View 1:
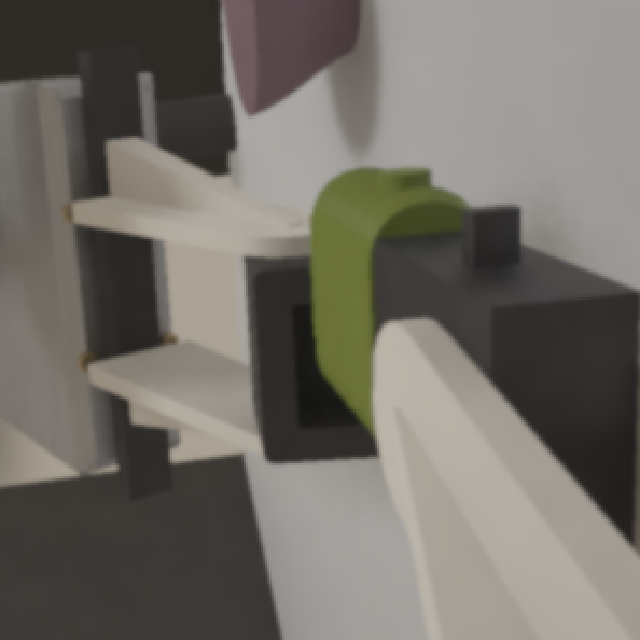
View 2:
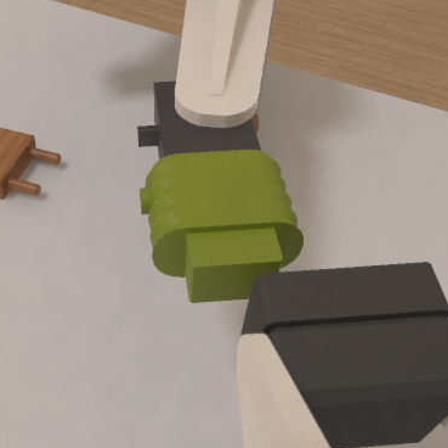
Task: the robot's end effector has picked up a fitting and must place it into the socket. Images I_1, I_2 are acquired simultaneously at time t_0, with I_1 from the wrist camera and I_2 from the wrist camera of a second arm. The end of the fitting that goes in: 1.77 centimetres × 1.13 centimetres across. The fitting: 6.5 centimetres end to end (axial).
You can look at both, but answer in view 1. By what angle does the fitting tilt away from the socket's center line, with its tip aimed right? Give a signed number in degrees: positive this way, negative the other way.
-6
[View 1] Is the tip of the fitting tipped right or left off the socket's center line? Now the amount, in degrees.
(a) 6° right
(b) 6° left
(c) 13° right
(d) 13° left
b
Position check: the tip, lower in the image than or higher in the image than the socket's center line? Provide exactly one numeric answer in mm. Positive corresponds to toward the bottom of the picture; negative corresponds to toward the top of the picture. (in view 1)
-16
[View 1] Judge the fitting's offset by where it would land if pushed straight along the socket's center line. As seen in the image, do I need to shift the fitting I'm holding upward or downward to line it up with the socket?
downward
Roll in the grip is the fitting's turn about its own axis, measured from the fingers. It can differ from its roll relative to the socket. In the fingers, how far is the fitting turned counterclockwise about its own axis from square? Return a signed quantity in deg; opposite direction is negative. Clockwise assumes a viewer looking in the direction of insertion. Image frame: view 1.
-1
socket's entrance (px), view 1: [339, 364]
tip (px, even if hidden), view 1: [349, 270]
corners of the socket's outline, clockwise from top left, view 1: [291, 304], [382, 298], [386, 423], [298, 429]
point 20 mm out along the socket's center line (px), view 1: [363, 408]
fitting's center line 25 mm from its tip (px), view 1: [405, 312]
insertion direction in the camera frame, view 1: [0.03, -0.23, 0.97]
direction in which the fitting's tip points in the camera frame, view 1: [-0.07, -0.23, 0.97]
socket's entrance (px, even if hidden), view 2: [327, 307]
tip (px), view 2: [234, 282]
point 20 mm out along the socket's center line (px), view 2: [304, 227]
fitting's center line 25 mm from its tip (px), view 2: [216, 199]
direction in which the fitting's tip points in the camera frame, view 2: [0.08, 0.78, -0.62]
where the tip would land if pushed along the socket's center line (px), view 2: [241, 316]
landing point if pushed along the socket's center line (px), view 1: [340, 260]
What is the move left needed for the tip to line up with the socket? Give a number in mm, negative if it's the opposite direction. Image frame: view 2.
-16
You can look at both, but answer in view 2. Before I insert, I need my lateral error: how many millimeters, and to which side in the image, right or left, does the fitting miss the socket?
16 mm, left
